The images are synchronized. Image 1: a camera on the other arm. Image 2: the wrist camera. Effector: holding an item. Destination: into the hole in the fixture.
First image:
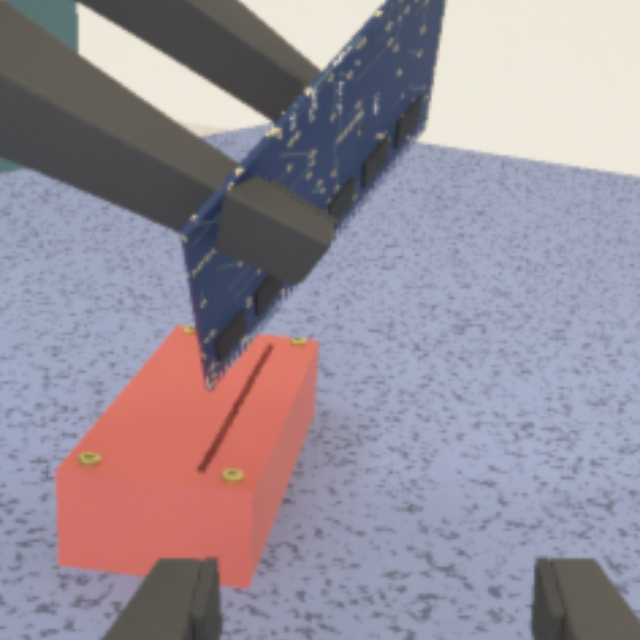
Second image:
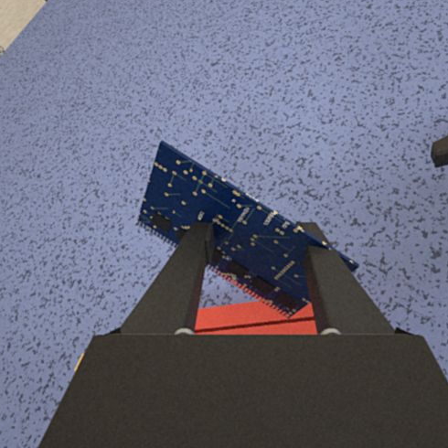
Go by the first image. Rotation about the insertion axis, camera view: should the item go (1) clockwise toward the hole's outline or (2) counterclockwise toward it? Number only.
2
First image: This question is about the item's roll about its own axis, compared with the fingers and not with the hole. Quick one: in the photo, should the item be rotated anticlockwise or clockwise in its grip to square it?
It should be rotated anticlockwise in its grip.
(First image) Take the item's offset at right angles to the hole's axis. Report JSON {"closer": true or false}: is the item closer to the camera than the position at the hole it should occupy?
{"closer": true}
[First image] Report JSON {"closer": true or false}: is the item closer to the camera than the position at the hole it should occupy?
{"closer": true}
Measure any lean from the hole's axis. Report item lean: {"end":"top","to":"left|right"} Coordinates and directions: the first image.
{"end":"top","to":"left"}
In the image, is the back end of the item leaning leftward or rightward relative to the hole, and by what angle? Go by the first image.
Leftward, 2°
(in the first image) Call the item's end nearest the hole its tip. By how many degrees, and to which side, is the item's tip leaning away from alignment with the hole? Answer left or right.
2 degrees, right
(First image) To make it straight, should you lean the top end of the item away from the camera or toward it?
away
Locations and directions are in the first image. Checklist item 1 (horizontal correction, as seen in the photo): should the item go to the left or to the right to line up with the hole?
Left
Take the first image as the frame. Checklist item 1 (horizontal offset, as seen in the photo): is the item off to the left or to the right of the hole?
Right
